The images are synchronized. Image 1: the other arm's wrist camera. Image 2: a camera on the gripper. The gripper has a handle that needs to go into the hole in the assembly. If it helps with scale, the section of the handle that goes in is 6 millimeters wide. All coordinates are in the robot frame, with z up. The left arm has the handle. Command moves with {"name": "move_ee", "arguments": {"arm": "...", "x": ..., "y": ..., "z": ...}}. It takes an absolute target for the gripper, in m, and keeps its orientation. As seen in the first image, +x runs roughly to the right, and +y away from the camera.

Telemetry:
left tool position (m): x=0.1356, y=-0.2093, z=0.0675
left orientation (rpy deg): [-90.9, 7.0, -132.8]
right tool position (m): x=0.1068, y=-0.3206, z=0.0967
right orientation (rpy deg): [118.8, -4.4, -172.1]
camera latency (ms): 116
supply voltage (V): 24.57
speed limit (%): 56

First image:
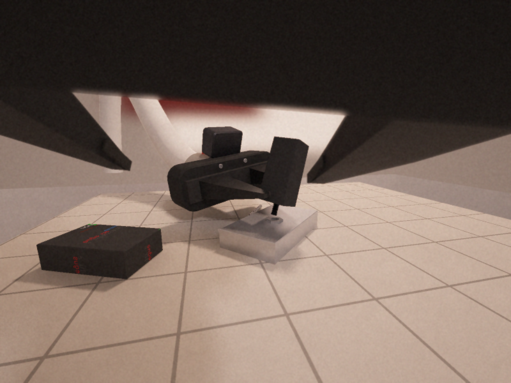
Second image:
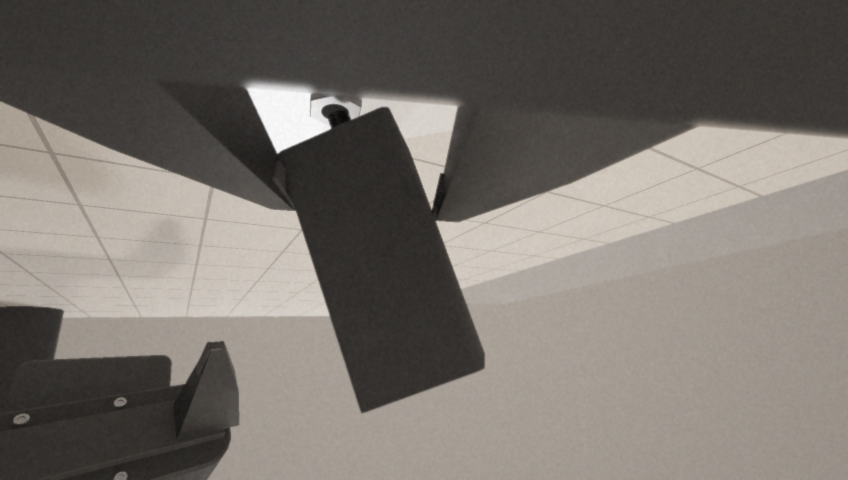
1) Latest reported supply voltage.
24.57 V
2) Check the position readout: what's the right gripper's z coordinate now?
0.0967
